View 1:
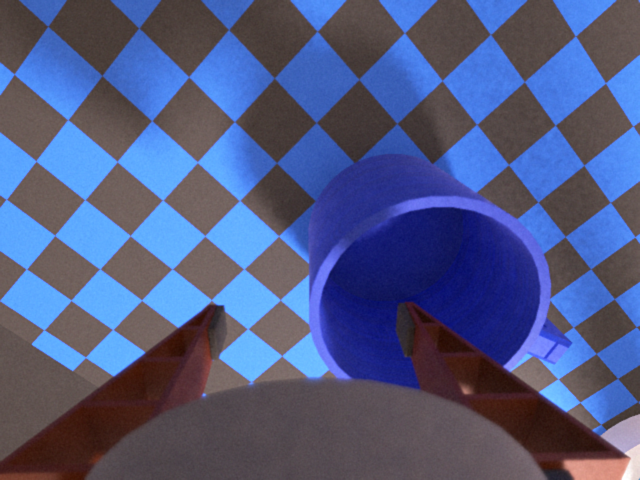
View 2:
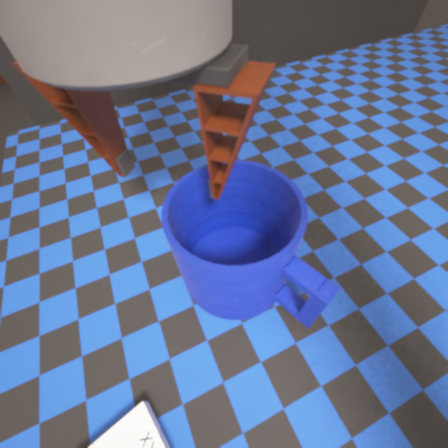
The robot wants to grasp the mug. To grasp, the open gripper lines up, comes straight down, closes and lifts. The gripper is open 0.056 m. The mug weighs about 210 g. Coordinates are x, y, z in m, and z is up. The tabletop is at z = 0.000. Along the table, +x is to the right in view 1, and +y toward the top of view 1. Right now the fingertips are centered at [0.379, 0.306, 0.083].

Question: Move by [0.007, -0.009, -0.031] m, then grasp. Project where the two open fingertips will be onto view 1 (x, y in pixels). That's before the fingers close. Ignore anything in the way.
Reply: [260, 295] and [397, 293]

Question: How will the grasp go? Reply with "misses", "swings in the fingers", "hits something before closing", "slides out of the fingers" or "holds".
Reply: holds
